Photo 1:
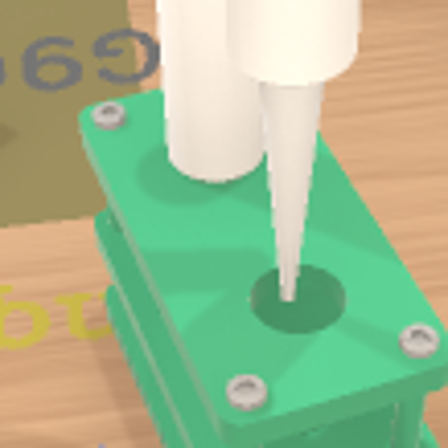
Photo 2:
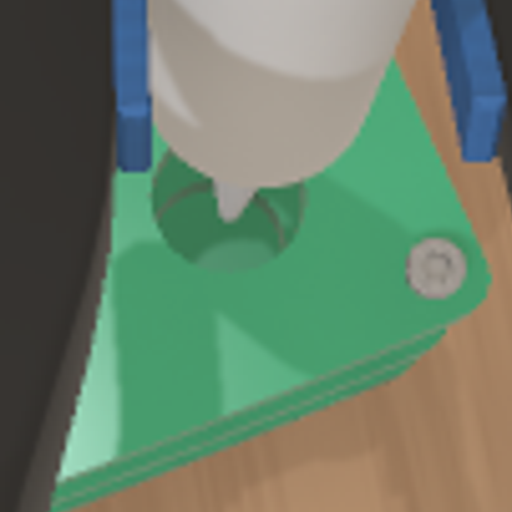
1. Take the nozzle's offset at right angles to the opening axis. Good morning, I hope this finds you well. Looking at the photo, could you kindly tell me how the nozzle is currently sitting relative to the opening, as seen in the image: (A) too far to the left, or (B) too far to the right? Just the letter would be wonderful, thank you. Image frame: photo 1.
A
